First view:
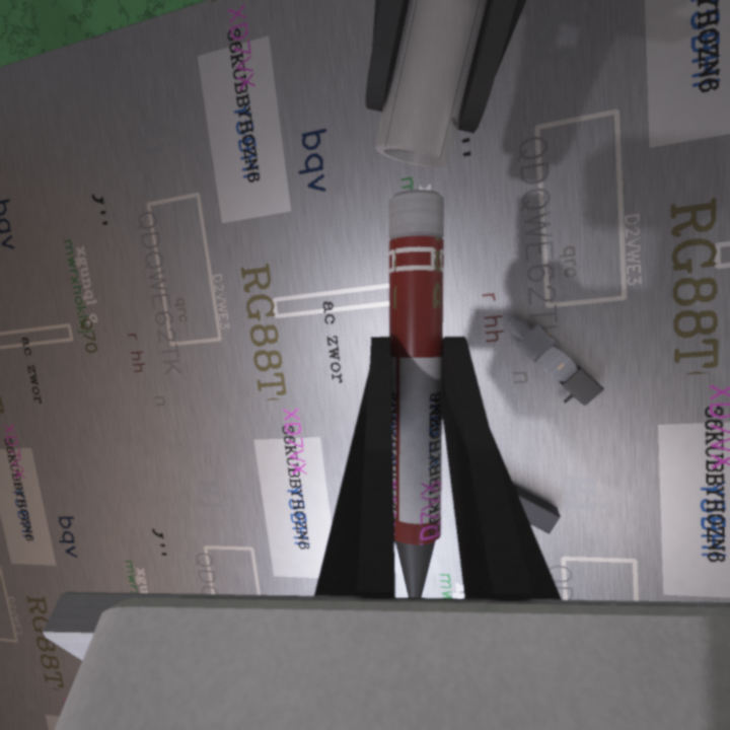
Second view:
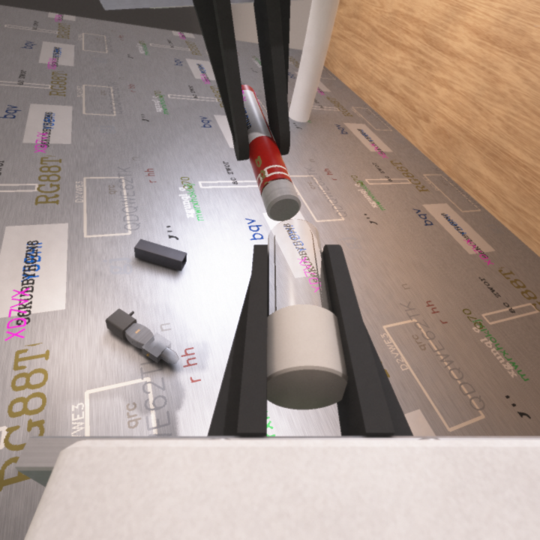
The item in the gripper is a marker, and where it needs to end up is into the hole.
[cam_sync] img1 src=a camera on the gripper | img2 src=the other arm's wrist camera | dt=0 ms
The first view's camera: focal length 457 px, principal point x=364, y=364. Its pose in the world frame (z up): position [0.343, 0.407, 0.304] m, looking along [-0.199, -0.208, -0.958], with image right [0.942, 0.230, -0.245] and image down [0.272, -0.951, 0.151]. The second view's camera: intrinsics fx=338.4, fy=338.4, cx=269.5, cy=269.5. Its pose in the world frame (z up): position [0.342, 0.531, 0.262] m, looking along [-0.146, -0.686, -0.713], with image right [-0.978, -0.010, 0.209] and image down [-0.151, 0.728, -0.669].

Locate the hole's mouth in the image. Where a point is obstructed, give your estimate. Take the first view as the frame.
x=411, y=157
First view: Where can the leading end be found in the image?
x=416, y=196
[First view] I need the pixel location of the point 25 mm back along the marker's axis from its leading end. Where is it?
x=416, y=298
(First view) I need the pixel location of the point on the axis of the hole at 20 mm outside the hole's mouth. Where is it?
x=393, y=236
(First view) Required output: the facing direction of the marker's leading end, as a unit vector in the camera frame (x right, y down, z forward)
[0.00, -1.00, -0.08]
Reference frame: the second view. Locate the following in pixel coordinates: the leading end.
x=284, y=210
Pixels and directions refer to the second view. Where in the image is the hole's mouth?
x=293, y=239
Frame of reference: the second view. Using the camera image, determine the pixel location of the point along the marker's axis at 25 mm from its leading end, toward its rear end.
x=269, y=169
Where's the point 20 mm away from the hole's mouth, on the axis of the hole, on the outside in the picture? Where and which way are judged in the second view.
x=291, y=209
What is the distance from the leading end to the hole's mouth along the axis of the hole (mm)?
10 mm
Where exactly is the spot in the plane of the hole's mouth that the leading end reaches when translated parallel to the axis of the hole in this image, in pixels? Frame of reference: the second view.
x=285, y=225
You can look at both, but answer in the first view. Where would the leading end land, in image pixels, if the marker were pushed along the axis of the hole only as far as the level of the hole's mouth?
x=426, y=155
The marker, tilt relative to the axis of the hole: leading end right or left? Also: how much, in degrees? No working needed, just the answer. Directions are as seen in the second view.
right, 12°
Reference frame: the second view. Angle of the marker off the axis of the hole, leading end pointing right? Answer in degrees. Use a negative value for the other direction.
12
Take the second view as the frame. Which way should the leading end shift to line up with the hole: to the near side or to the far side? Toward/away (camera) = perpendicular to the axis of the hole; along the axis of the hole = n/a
far side
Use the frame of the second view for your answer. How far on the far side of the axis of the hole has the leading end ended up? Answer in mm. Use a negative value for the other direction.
-7
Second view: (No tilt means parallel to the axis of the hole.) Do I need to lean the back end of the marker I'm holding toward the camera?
No.
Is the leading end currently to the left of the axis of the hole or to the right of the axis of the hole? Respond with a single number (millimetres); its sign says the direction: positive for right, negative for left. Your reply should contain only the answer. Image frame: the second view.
-3
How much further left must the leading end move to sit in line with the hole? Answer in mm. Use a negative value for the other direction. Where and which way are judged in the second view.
-3
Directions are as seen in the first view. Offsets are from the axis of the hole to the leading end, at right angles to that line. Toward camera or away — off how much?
6 mm toward the camera.
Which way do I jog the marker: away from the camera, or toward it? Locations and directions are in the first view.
away
